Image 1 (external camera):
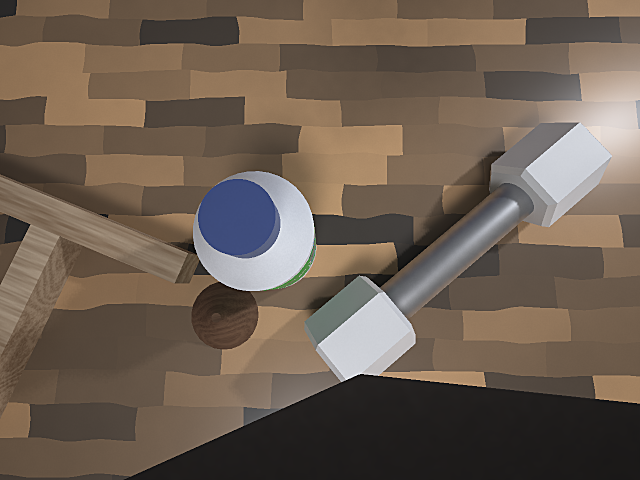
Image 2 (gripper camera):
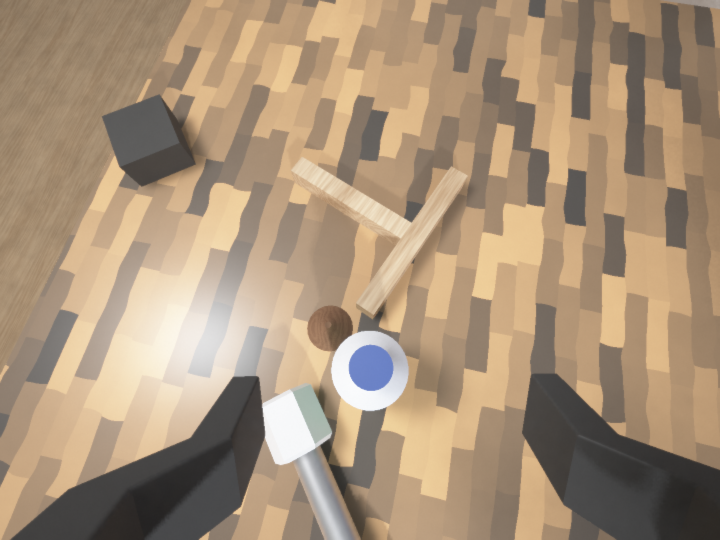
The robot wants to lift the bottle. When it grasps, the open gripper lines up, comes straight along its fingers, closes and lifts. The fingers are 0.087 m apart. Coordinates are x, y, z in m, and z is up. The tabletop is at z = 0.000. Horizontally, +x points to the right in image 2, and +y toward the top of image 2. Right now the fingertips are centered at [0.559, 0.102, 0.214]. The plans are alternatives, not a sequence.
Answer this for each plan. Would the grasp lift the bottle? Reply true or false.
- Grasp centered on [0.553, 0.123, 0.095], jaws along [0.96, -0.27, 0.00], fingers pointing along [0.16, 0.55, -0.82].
true
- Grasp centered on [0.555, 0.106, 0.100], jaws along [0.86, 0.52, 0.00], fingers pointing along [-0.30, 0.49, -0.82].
true
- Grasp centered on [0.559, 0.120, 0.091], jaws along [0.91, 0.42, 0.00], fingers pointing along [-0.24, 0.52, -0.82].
true
